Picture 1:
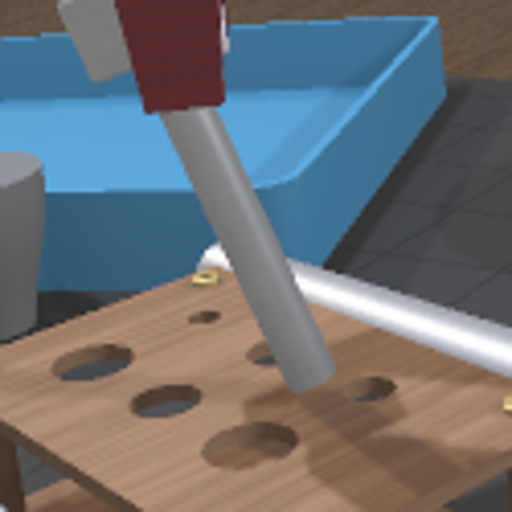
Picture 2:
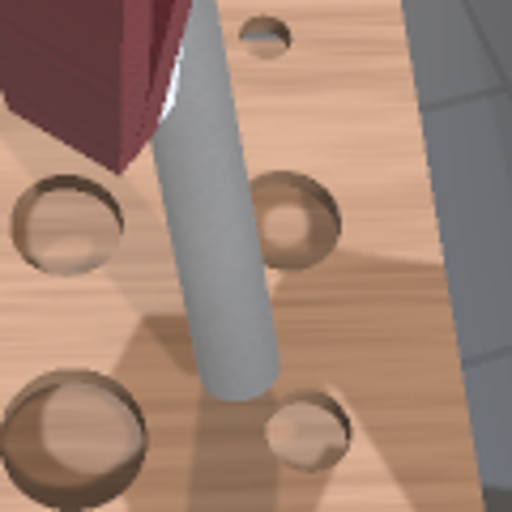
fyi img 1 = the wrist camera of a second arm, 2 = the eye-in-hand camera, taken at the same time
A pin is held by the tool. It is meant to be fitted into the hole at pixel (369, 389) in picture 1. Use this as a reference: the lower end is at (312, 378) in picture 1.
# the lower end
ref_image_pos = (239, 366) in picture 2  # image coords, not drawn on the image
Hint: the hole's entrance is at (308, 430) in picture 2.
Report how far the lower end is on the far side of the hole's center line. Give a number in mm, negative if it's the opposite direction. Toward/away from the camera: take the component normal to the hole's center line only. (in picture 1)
0.4

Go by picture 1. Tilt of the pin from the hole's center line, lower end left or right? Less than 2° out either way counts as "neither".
right

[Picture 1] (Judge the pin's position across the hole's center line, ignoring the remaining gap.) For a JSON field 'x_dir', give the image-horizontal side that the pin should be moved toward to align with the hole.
right

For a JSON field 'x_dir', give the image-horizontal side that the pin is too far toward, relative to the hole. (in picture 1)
left

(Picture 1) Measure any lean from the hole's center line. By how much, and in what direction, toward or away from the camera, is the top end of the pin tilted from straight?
4° away from the camera

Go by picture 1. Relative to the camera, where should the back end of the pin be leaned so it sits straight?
Toward the camera
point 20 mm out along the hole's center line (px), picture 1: (352, 243)
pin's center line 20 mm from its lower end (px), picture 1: (248, 240)
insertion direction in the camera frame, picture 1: [0.11, 0.96, 0.25]
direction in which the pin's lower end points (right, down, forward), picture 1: [0.40, 0.90, 0.18]
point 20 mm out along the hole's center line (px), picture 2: (340, 307)
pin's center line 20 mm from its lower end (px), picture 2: (206, 193)
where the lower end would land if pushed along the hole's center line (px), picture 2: (236, 380)
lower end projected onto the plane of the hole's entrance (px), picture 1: (314, 395)

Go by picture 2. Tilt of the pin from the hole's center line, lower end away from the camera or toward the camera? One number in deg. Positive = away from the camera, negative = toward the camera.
-9

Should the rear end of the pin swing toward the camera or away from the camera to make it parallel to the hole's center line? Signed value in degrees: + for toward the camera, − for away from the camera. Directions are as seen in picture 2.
9
